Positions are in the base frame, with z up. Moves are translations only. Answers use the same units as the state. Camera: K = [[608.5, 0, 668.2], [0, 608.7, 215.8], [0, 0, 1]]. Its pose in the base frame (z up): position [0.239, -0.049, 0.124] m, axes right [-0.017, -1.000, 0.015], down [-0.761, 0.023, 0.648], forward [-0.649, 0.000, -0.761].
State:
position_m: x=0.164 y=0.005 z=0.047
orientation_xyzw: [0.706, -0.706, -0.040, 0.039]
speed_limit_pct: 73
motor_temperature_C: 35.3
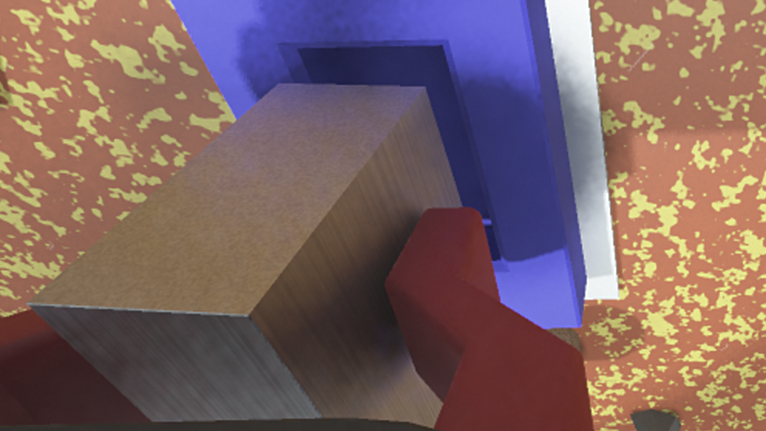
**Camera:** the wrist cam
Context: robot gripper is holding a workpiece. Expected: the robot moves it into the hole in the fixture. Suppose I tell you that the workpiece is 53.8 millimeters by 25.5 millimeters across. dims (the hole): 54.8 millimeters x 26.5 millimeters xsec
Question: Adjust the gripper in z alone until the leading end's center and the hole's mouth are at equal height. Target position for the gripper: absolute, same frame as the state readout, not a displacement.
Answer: x=0.164 y=0.005 z=0.037
